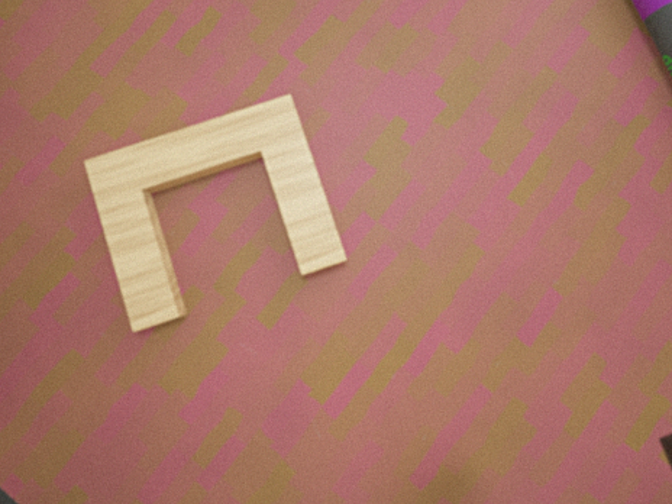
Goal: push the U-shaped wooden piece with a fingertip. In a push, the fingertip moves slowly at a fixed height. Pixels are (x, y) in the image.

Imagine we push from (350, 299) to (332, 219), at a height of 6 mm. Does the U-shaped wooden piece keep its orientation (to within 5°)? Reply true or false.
false
